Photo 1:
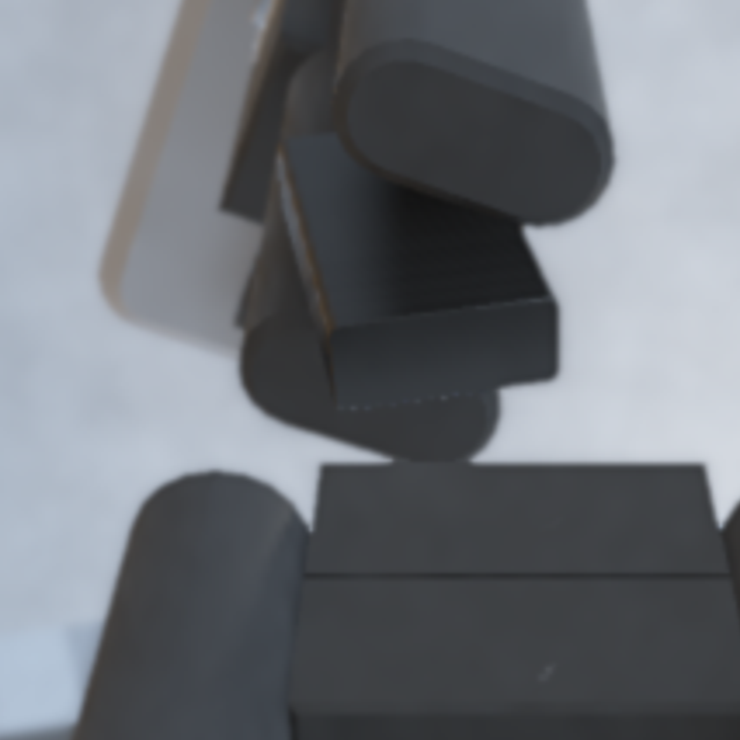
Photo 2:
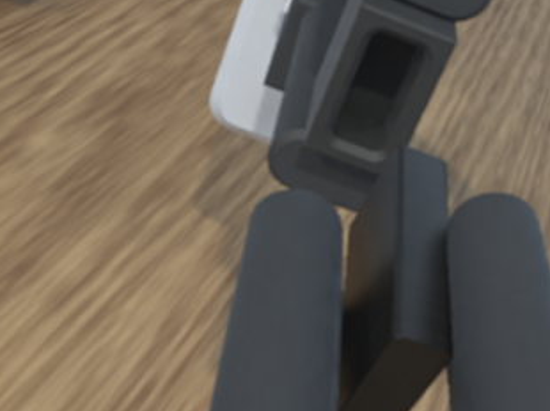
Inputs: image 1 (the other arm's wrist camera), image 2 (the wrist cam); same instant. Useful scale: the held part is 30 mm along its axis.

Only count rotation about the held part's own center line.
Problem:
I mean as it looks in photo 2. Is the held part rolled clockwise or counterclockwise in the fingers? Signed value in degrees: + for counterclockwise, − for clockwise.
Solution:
-23
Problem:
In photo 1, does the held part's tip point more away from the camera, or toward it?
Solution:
toward
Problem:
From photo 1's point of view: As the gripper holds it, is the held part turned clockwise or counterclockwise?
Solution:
counterclockwise
